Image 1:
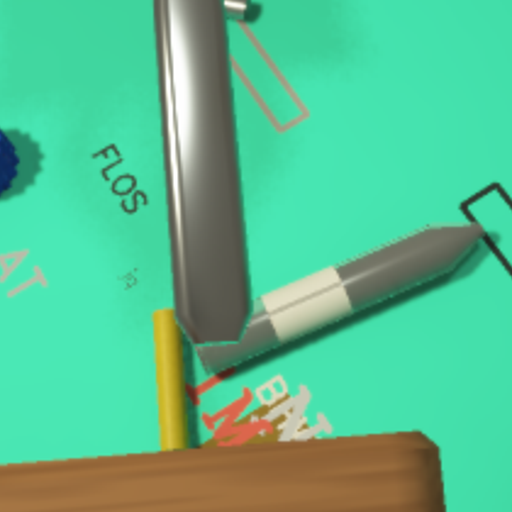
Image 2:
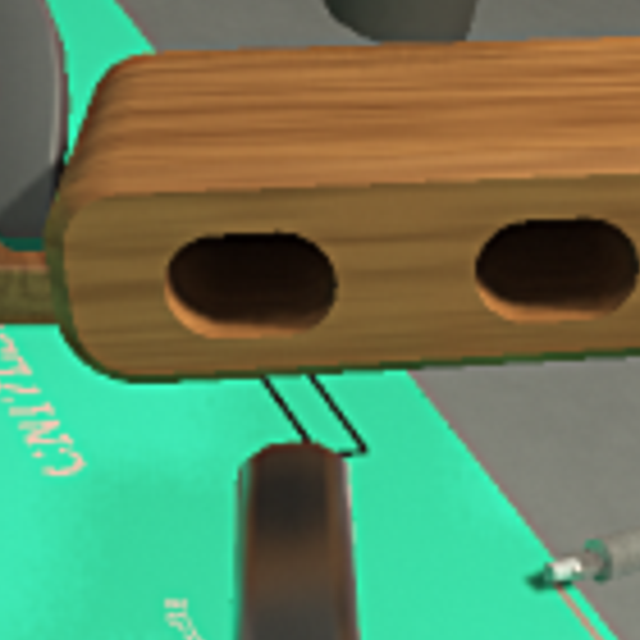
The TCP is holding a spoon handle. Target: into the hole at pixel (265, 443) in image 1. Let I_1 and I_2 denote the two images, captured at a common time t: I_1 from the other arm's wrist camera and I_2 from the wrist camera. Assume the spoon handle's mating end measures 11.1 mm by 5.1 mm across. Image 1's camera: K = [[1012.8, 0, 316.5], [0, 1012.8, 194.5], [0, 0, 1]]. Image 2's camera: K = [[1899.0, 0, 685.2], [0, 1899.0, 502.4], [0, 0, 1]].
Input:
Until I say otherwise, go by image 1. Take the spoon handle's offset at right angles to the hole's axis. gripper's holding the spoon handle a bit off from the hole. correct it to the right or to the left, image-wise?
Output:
to the right
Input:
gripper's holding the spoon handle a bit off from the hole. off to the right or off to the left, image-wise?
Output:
to the left
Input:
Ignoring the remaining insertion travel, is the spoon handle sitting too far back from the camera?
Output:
Yes.
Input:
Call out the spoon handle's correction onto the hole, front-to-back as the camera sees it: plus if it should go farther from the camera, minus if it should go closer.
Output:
-12.1 mm
